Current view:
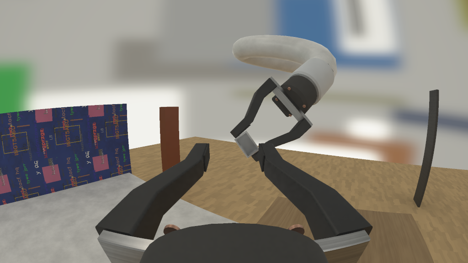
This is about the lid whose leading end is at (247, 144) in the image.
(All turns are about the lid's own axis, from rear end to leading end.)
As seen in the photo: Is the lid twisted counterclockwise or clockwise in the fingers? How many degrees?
Clockwise, 6°
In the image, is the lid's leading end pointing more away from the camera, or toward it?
Toward
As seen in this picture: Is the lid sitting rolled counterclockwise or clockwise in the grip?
Clockwise
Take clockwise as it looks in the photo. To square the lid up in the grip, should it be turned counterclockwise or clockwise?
Counterclockwise
